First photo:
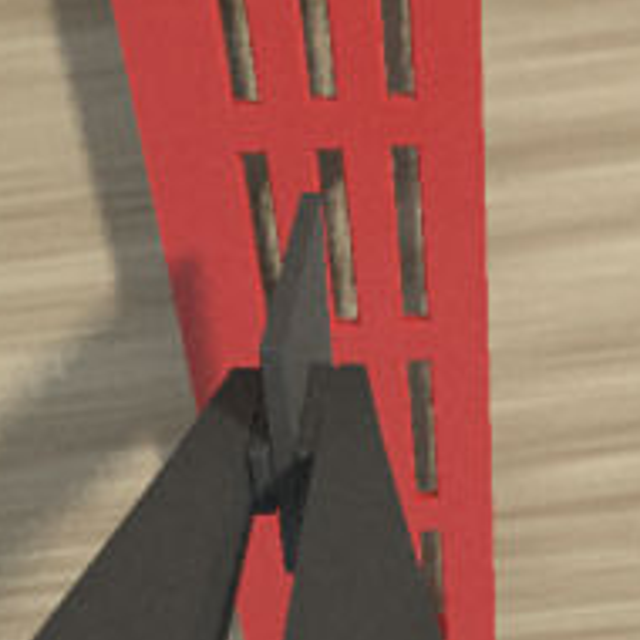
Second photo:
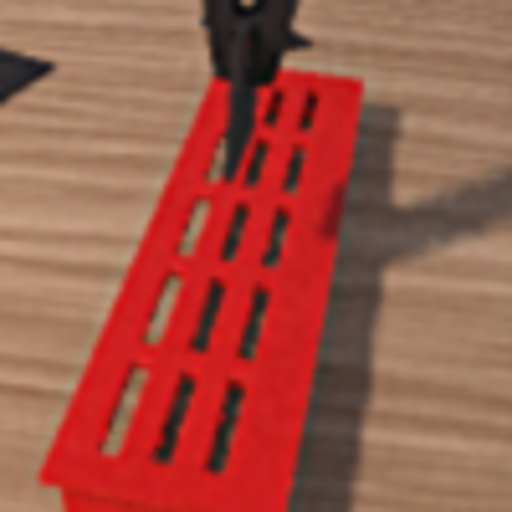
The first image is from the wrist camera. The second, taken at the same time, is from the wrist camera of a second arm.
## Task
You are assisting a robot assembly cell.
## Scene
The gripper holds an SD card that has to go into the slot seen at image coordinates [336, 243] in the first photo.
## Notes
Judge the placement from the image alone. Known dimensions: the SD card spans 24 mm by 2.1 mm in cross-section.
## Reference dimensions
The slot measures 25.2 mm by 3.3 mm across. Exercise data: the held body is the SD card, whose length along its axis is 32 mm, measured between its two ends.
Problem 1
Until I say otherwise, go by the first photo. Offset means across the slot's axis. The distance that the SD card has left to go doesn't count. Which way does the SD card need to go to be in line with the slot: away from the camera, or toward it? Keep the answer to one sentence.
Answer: It needs to go away from the camera.
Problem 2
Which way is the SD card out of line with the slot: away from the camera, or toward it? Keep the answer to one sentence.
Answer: It is out of line toward the camera.
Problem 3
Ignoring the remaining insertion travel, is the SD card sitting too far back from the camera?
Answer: No.
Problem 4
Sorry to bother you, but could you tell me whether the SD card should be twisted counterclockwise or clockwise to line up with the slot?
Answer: Counterclockwise
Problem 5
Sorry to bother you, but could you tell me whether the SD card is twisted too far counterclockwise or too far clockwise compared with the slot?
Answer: Clockwise
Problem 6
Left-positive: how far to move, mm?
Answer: -1.0 mm
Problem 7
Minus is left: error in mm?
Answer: -1.0 mm
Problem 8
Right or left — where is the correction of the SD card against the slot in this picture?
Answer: Right
